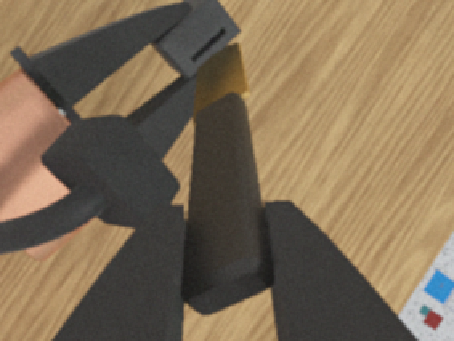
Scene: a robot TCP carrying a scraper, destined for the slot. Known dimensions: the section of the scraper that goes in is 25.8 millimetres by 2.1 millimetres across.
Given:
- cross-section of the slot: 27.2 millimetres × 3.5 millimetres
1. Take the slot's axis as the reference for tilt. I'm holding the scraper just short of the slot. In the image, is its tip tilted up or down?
Up
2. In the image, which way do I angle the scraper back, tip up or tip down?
Tip down
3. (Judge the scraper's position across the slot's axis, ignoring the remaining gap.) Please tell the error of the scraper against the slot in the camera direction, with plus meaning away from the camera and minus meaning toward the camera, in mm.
-1.7 mm
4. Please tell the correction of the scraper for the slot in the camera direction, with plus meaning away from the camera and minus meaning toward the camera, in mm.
+1.7 mm
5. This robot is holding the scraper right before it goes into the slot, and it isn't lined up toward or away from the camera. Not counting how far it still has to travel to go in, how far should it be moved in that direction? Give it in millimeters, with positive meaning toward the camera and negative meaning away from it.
-1.7 mm
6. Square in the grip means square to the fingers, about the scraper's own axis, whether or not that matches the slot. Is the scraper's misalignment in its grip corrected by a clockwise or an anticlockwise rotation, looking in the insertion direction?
Clockwise
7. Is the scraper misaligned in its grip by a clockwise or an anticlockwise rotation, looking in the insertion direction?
Anticlockwise
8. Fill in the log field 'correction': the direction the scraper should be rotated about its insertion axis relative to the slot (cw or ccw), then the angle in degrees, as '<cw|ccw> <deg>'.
ccw 3
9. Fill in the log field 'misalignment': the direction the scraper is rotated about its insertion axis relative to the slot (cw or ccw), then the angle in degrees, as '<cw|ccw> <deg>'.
cw 3
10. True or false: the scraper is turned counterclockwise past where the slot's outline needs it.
False
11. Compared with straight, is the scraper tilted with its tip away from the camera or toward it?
It's tilted with its tip away from the camera.
